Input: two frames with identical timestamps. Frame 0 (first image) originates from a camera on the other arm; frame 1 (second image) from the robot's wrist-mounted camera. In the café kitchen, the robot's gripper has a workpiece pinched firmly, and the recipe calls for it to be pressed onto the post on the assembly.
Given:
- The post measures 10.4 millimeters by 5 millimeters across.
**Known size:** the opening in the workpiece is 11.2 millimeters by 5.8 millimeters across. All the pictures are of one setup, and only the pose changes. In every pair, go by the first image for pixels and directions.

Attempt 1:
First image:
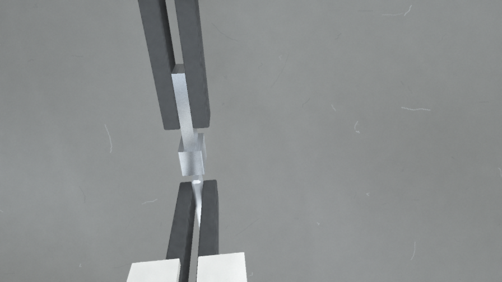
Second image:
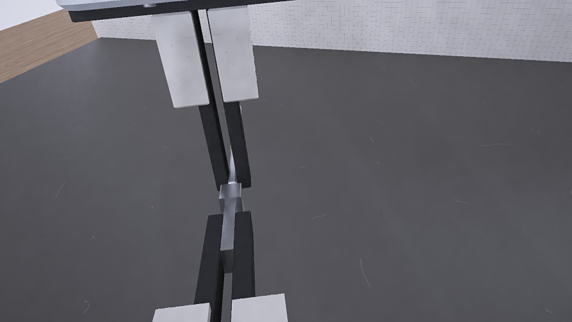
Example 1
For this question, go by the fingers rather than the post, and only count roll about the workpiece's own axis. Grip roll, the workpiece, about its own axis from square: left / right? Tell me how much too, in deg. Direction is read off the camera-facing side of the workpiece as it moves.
0°
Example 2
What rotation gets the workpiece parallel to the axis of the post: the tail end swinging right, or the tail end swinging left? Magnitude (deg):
0°
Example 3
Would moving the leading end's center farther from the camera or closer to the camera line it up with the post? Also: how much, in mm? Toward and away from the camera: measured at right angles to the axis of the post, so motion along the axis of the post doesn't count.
0.0 mm
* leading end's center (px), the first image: (194, 165)
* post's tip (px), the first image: (196, 175)
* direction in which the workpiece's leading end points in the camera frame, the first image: [0.03, 0.84, 0.53]

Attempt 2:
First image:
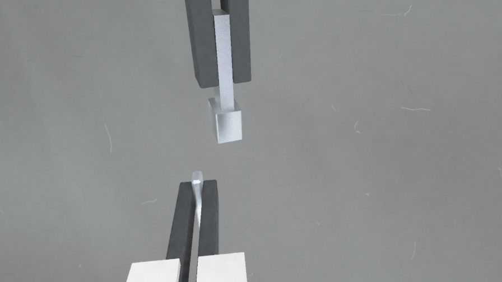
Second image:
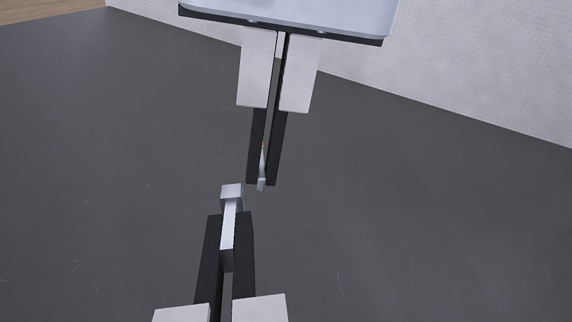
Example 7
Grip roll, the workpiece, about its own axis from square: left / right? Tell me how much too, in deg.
0°
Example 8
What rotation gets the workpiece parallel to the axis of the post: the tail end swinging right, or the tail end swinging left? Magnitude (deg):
0°
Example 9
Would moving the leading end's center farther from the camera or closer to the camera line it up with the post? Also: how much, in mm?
9.7 mm farther
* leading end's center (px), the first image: (226, 132)
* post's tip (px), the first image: (196, 175)
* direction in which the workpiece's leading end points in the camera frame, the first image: [0.02, 0.84, 0.54]

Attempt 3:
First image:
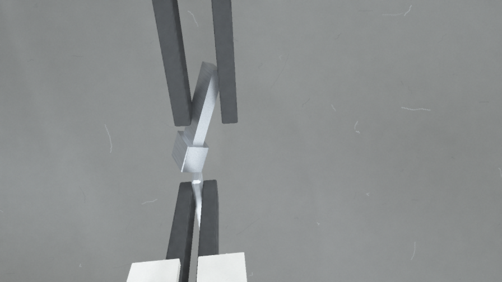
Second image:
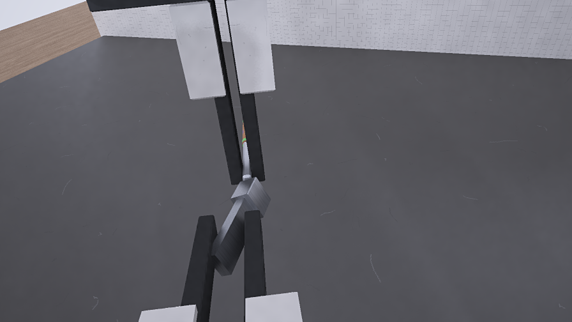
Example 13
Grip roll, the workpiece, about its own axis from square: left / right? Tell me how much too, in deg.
27° right
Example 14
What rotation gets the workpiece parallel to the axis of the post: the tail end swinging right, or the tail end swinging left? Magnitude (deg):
21° left
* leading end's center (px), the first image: (186, 163)
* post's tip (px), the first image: (196, 175)
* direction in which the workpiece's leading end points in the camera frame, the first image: [-0.31, 0.87, 0.37]
